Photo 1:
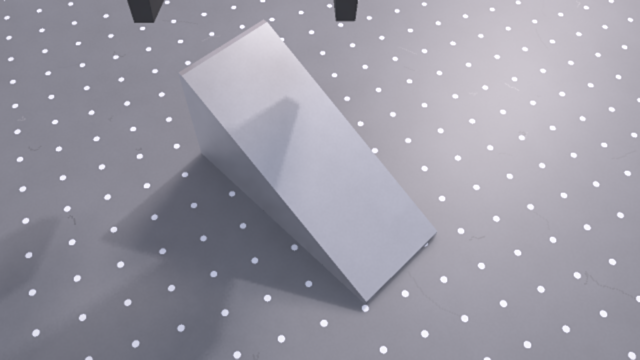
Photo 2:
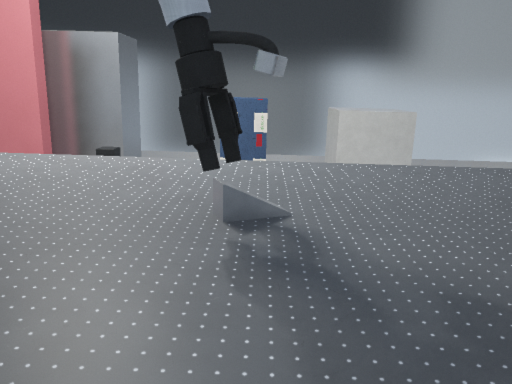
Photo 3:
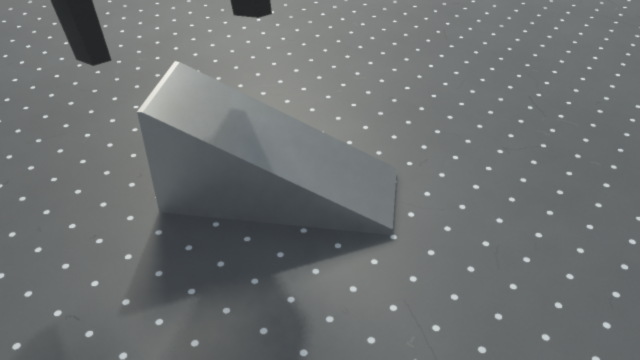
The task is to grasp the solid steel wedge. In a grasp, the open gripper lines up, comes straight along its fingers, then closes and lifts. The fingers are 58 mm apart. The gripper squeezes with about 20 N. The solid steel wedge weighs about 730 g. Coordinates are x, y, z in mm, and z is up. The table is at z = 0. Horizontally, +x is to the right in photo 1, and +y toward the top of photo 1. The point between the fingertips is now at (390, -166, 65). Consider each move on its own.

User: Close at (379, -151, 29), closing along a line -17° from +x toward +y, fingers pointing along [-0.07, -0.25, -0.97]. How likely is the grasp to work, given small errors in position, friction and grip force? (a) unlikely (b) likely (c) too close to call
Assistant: a

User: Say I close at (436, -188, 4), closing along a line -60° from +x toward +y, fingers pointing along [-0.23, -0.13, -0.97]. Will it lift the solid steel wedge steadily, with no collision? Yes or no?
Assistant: No

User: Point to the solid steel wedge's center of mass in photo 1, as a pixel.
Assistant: (288, 148)

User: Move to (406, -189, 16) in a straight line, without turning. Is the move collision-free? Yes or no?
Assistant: No

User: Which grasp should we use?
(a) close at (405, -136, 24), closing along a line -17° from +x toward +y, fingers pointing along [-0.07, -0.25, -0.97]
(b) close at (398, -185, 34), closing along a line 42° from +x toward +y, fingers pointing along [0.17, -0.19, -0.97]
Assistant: (b)

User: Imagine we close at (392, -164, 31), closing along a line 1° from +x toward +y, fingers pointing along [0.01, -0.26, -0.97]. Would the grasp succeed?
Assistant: No

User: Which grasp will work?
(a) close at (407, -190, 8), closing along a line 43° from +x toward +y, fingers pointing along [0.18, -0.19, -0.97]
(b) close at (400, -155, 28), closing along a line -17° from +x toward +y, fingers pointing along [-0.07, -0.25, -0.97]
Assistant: (a)

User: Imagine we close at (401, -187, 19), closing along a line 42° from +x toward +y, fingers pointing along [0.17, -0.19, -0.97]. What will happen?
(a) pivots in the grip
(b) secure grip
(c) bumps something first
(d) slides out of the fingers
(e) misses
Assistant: b

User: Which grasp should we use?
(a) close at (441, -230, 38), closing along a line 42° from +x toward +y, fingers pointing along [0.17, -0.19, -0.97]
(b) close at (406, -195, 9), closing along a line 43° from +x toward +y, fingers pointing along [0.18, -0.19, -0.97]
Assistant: (b)

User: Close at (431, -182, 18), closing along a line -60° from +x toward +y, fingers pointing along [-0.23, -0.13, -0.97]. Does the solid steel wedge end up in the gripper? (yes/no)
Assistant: no

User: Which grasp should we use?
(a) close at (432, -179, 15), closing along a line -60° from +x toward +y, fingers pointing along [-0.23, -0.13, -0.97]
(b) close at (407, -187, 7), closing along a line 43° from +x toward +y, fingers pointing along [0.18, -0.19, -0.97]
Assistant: (b)

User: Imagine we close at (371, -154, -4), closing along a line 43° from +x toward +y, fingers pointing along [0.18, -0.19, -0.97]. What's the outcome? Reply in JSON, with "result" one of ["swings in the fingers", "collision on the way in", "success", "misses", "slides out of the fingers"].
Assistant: {"result": "collision on the way in"}
